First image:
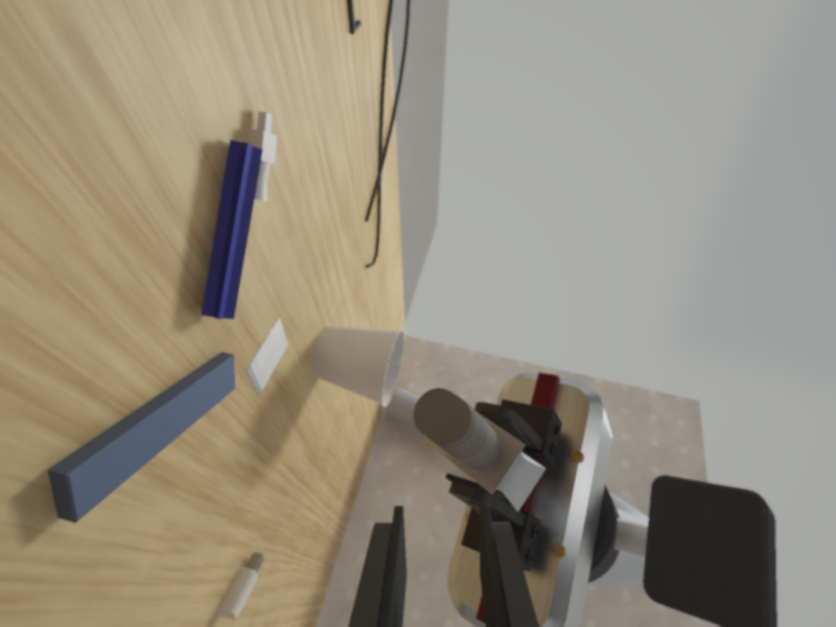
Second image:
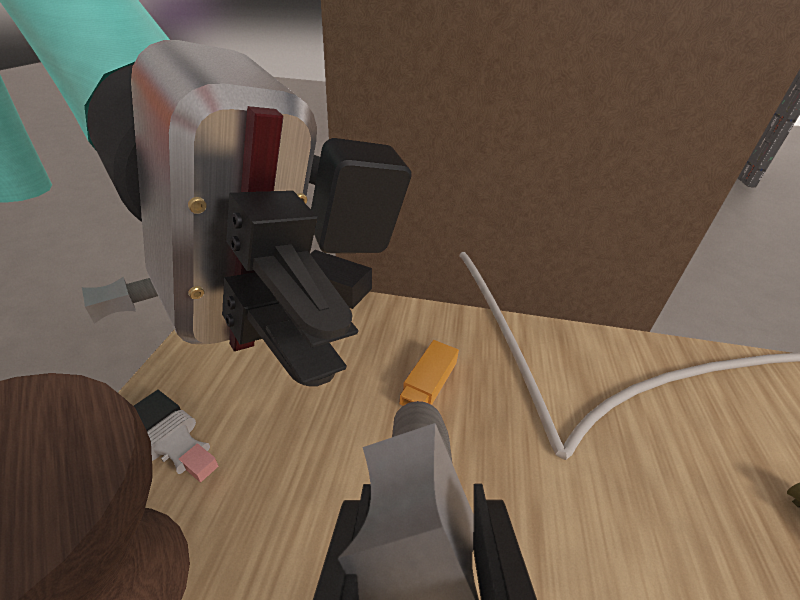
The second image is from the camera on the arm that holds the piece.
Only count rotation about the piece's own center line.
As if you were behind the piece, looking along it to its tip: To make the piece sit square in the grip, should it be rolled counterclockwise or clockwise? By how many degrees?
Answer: clockwise, 20°
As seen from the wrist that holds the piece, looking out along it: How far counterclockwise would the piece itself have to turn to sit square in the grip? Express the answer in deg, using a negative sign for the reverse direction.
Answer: -20
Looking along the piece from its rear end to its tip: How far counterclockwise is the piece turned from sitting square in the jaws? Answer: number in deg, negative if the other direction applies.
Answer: 20
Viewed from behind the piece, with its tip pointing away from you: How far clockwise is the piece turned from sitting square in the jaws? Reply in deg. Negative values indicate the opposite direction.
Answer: -20
